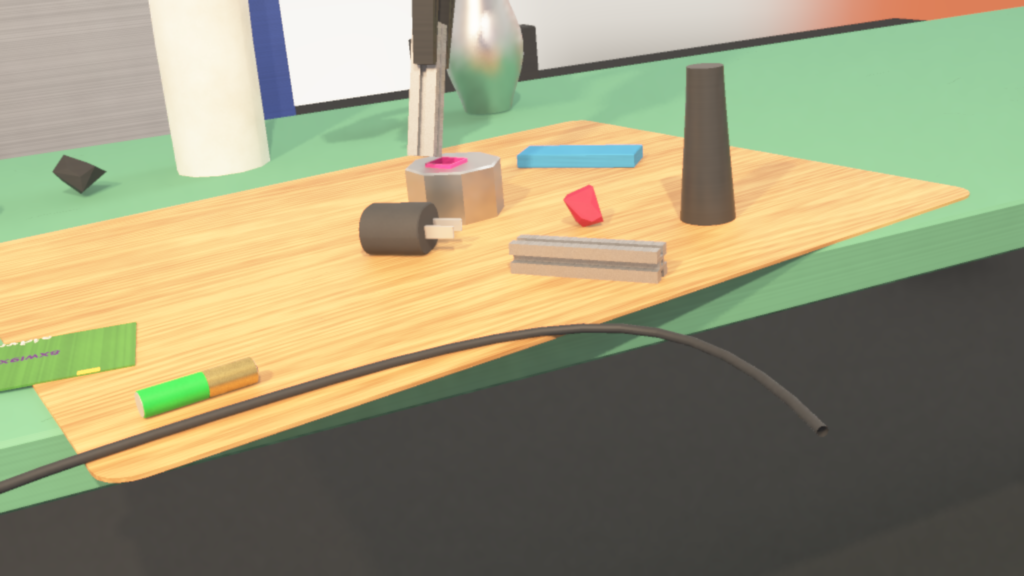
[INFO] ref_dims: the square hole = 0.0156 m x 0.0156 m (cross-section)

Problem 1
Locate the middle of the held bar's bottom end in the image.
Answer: (424, 156)
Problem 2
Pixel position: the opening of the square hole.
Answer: (446, 160)
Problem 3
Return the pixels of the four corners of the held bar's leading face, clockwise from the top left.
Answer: (407, 155), (433, 156), (441, 157), (416, 155)
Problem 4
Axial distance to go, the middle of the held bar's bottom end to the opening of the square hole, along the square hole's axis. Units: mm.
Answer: 5 mm
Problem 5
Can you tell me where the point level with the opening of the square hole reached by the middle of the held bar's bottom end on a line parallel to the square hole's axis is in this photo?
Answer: (425, 165)
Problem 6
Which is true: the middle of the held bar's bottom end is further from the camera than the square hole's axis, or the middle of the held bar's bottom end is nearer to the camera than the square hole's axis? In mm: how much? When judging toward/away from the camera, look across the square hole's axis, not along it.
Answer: Unclear from this view: probably between 11 mm nearer and 0 mm. I'd look again from closer, or from another side.
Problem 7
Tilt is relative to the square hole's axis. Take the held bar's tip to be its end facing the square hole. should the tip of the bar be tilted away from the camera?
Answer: yes
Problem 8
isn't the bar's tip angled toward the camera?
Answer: yes
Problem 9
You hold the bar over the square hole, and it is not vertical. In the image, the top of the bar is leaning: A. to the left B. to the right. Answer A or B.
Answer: B
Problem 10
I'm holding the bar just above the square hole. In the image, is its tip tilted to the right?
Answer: No
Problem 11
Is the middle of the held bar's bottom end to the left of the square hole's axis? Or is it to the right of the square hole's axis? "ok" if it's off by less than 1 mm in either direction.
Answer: left
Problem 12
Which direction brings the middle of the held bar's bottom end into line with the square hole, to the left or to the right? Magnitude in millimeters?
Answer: 12 mm right
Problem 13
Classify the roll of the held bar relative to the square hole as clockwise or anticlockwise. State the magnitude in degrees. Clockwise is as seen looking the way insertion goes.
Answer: 18 degrees anticlockwise
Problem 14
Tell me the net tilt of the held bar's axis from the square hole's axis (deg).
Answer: 15
